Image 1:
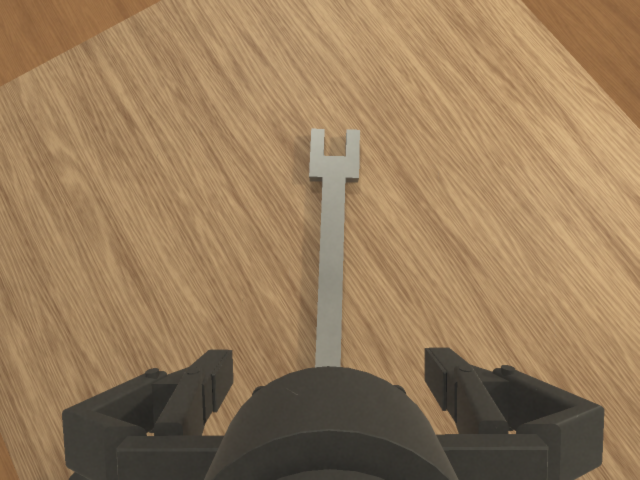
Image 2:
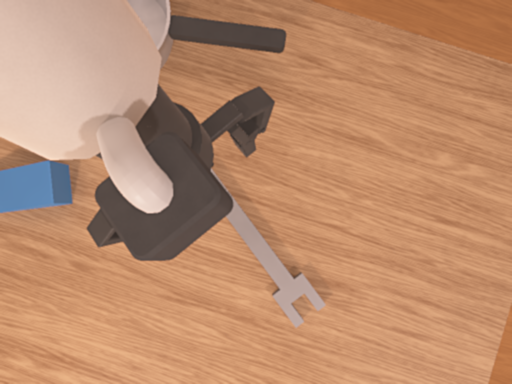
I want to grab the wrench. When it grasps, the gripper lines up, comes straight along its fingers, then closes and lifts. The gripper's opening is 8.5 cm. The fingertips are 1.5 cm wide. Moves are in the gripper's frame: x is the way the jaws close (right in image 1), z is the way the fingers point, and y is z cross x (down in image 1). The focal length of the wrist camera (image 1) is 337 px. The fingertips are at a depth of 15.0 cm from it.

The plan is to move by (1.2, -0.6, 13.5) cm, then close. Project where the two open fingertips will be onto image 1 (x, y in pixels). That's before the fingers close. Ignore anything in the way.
(290, 288) and (391, 286)

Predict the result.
It's held firmly, and lifts cleanly.
